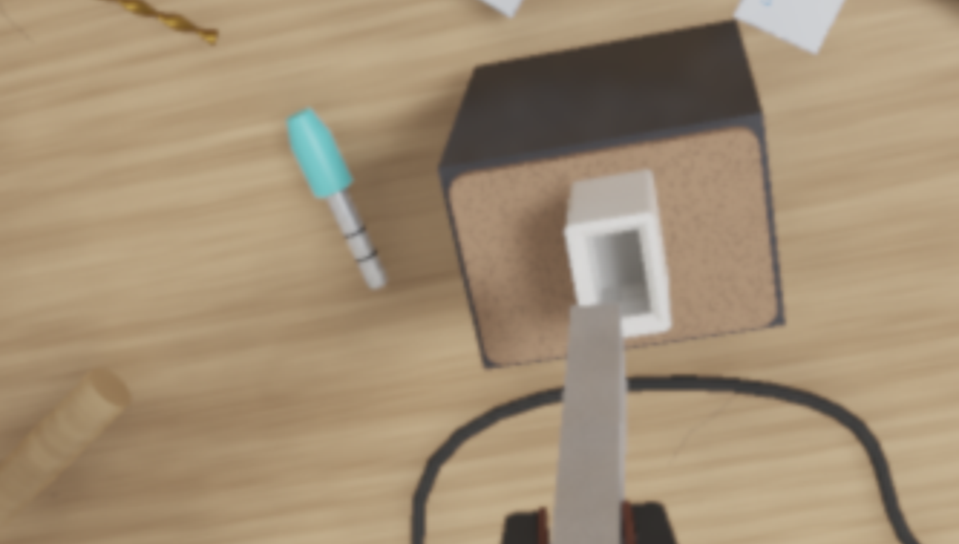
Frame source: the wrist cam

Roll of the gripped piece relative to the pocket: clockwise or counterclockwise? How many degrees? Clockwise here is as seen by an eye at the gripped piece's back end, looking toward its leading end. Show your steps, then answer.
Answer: Across its leading end, its midline runs from (574, 346) to (623, 344)
Matched to the pocket, that would run from (574, 349) to (623, 341)
So it's rolled about 6° clockwise
=> 6° clockwise

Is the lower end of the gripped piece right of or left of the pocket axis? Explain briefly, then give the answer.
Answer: Leading end at (598, 345), pocket at (619, 279)
Gap along the axis ≈ 23.1 mm
Pushed straight in, it lands at (601, 295)
Its miss has a component of 17.4 px left
Scale that way ≈ 5.1 px/mm
Offset = 17.4 / 5.1 = 3.4 mm
=> Left

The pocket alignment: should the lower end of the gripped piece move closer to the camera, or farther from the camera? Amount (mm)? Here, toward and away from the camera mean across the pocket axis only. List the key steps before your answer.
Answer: Leading end at (598, 345), pocket at (619, 279)
Gap along the axis ≈ 23.1 mm
Pushed straight in, it lands at (601, 295)
Its miss has a component of 17.1 px farther from the camera
Scale that way ≈ 4.76 px/mm
Offset = 17.1 / 4.76 = 3.6 mm
=> 3.6 mm closer
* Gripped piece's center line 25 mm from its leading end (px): (596, 408)
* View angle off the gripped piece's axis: 25°
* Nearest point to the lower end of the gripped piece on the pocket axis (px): (618, 327)
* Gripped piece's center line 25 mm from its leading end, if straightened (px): (596, 408)
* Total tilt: 0°
